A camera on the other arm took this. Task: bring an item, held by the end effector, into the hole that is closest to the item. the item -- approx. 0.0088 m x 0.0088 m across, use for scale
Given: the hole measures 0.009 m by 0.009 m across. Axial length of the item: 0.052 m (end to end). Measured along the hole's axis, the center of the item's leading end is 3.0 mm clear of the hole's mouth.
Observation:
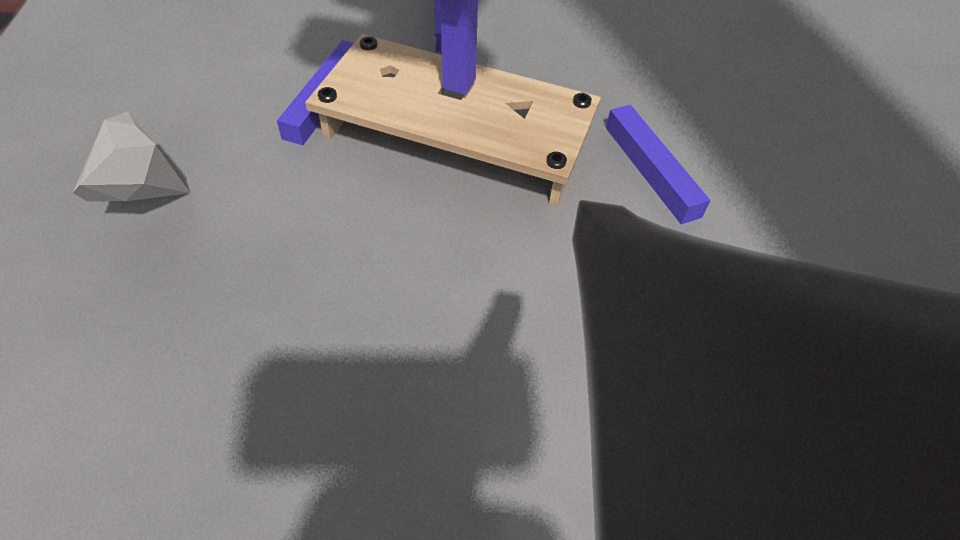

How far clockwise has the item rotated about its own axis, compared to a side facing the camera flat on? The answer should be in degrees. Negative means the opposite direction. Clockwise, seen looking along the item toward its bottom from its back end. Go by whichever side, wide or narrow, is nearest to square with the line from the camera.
+23

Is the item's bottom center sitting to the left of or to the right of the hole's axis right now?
Right

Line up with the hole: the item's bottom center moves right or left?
Left

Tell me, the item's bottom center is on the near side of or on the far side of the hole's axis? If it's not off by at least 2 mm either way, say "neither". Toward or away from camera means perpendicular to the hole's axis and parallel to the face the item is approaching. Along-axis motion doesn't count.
neither

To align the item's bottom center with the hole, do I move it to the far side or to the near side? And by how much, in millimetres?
0.5 mm to the far side

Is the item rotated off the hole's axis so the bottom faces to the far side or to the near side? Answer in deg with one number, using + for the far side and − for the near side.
+2

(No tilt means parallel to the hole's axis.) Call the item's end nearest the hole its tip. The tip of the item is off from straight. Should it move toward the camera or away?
toward

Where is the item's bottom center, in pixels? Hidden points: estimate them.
[459, 83]

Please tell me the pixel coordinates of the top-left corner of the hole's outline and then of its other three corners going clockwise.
[446, 78], [470, 85], [461, 100], [437, 93]

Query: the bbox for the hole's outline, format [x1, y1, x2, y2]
[437, 78, 470, 100]

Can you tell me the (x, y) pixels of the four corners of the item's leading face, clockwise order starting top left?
[452, 72], [475, 79], [465, 94], [442, 87]

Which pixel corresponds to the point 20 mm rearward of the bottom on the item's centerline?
[459, 33]

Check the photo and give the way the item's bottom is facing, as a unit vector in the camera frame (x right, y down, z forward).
[-0.03, 0.57, 0.82]

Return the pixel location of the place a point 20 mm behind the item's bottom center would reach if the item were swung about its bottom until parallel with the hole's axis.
[460, 32]

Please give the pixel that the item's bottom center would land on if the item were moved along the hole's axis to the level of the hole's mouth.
[459, 90]
